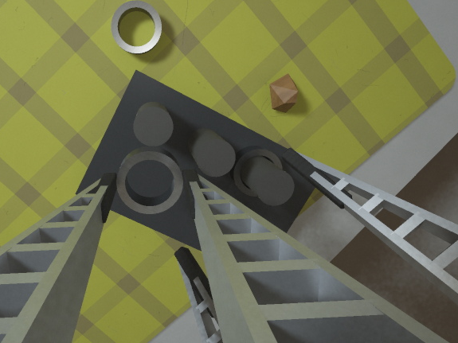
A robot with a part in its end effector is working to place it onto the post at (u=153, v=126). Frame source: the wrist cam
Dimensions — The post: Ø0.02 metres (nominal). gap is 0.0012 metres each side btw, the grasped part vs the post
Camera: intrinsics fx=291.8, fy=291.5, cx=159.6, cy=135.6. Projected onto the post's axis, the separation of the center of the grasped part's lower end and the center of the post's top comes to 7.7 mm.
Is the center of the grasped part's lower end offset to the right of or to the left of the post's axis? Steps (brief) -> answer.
Leading end at [150, 175], post at [153, 126]
Gap along the axis ≈ 7.7 mm
Pushed straight on, it lands at [150, 170]
Its miss has a component of 3.5 px to the left
Scale that way ≈ 1.98 px/mm
Offset = 3.5 / 1.98 = 1.8 mm
So: left
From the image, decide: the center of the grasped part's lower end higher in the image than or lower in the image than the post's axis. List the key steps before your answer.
Leading end at [150, 175], post at [153, 126]
Gap along the axis ≈ 7.7 mm
Pushed straight on, it lands at [150, 170]
Its miss has a component of 44.1 px toward the bottom of the picture
Scale that way ≈ 1.92 px/mm
Offset = 44.1 / 1.92 = 23.0 mm
So: lower
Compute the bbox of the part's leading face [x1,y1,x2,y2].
[119, 145, 180, 204]
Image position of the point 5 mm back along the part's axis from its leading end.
[149, 179]
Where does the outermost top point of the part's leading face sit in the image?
[149, 145]
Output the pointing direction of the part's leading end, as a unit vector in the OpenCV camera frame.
[-0.02, -0.22, 0.98]
